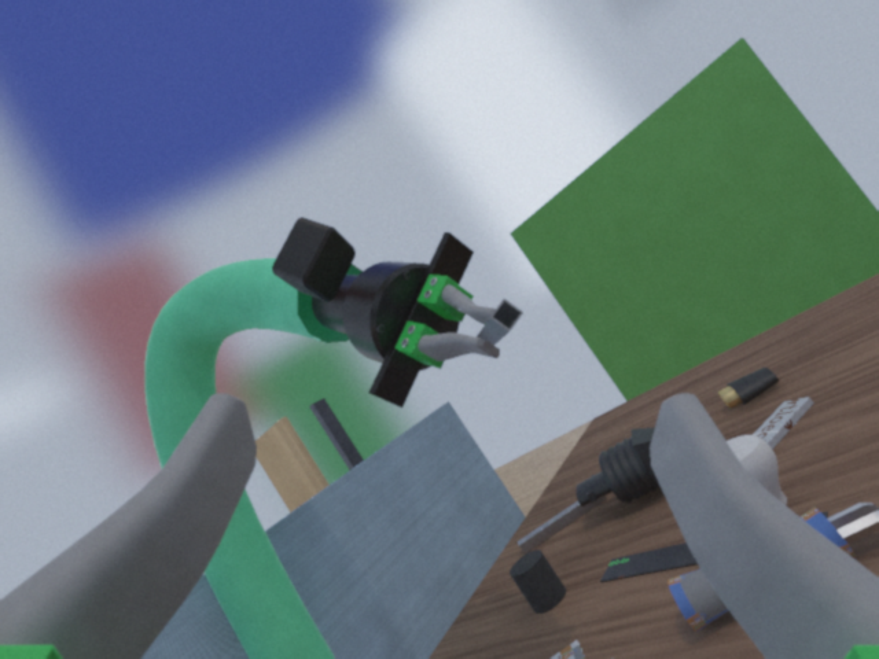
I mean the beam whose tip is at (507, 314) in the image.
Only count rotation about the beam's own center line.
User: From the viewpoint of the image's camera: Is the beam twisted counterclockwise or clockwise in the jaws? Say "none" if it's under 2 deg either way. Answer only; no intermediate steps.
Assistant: Clockwise
